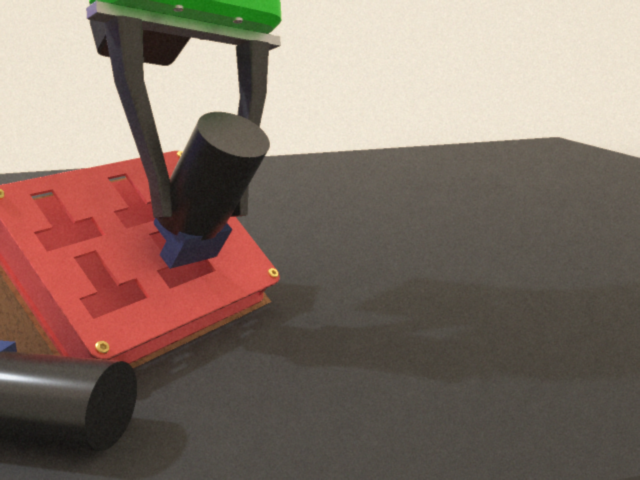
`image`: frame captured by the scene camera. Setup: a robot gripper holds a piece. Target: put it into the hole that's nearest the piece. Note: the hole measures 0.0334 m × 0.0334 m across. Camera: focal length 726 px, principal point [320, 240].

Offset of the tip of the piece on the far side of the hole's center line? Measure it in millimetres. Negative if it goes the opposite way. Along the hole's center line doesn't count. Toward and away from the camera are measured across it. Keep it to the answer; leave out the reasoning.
3

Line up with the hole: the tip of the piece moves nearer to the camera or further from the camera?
Nearer

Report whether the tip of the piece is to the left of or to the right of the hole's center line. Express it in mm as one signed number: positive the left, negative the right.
3

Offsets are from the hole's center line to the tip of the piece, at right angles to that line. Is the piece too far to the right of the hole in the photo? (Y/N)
N

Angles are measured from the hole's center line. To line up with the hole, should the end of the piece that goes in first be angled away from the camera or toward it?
away

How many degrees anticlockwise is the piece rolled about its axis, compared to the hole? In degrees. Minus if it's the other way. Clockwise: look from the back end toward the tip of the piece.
-5

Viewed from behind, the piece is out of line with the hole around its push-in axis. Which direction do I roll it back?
Counterclockwise
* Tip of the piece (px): [176, 242]
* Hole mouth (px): [175, 255]
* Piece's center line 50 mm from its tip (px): [214, 172]
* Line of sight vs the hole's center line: 46°
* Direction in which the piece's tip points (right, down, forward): [-0.47, 0.69, 0.55]
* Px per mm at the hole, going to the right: 1.9
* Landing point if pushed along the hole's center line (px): [173, 248]
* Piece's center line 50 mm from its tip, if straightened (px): [219, 180]
